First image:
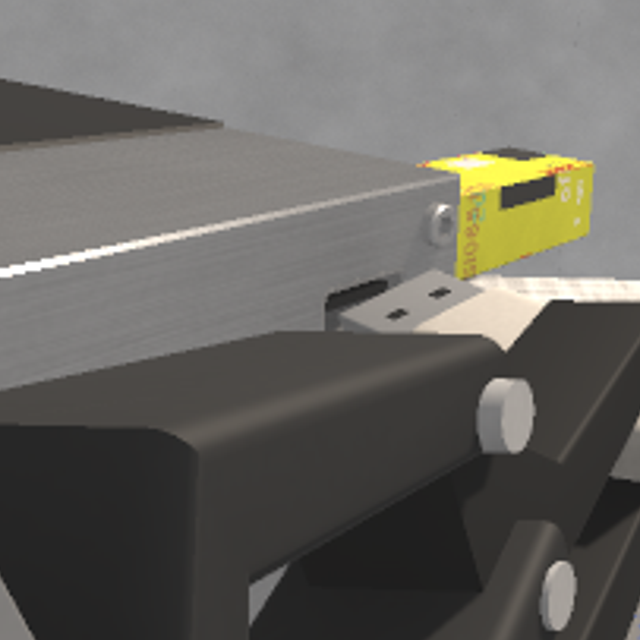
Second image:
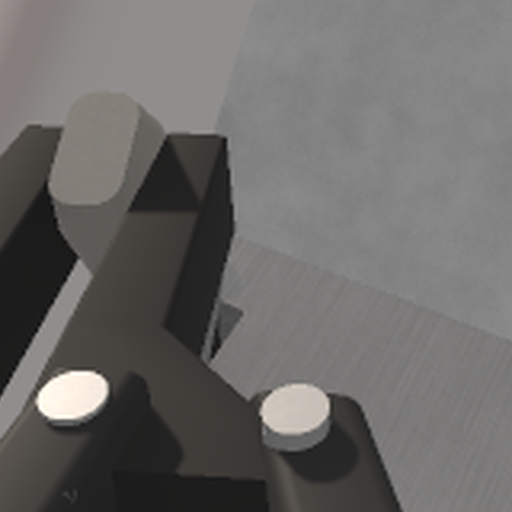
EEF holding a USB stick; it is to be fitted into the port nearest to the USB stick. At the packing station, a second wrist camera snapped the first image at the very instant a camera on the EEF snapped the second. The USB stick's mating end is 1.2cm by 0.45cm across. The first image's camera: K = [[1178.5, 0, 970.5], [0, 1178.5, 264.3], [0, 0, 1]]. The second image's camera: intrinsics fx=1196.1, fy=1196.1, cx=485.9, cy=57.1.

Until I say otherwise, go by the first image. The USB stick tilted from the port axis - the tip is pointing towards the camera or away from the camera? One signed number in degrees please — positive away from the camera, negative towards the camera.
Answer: +19
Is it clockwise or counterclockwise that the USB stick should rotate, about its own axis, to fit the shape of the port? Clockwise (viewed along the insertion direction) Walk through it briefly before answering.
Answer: Across its tip, its midline runs from (342, 332) to (437, 284)
Matched to the port, that would run from (339, 316) to (439, 299)
So it's rolled about 18° counterclockwise
Answer: Clockwise
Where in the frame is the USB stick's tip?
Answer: (391, 307)
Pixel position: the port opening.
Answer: (364, 304)
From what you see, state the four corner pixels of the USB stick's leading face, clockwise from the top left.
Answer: (336, 314), (433, 267), (442, 301), (347, 349)
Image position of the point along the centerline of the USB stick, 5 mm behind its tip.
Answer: (419, 319)
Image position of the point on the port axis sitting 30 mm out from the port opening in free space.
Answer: (612, 358)
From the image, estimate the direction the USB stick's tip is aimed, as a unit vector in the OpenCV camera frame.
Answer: [-0.85, -0.24, 0.47]
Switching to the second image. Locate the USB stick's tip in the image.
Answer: (198, 323)
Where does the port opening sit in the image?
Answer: (201, 341)
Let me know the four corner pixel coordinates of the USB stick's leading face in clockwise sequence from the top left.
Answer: (189, 275), (225, 277), (207, 372), (169, 370)
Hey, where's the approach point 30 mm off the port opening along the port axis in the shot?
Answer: (195, 166)
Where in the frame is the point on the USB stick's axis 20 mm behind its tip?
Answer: (159, 257)
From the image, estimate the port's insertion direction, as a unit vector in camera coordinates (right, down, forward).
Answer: [-0.13, 0.77, 0.62]
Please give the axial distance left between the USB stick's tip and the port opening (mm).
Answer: 3.3
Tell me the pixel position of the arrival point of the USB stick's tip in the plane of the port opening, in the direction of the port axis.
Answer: (198, 340)
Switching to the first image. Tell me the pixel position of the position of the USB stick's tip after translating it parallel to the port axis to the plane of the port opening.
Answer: (364, 302)
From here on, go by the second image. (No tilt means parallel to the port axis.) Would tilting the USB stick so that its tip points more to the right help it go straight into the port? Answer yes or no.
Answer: no
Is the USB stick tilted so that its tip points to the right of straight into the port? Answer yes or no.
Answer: yes
